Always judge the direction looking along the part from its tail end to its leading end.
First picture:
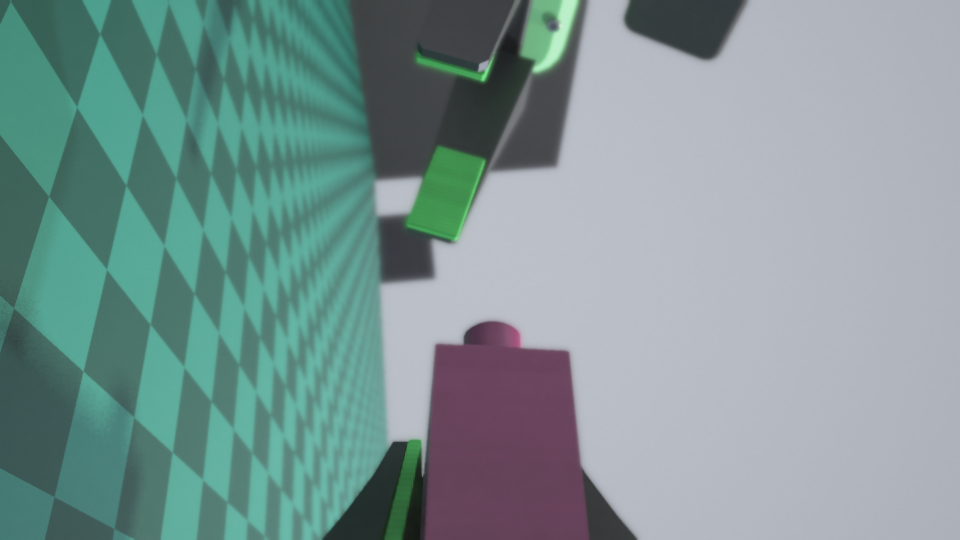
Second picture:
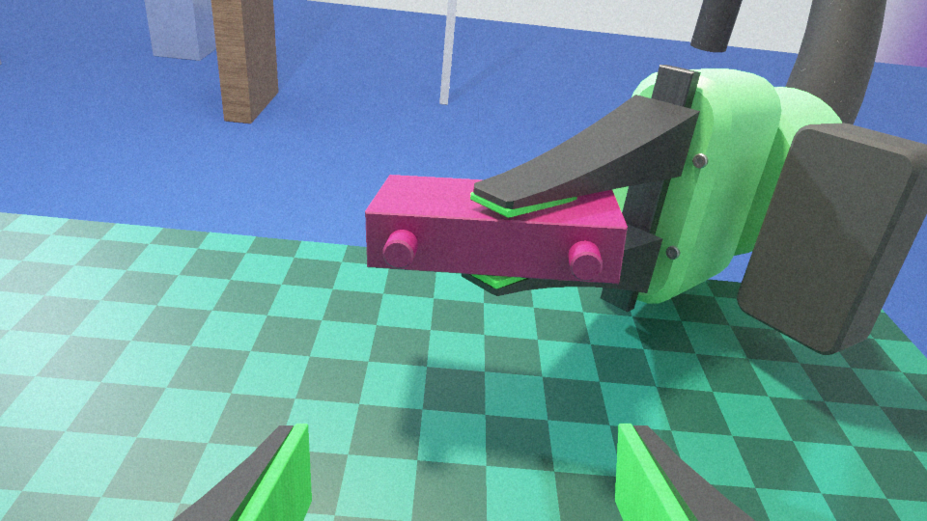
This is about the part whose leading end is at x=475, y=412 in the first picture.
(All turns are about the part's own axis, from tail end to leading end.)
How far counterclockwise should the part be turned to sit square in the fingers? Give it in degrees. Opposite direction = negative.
5.8
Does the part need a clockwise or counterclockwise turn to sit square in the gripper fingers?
counterclockwise
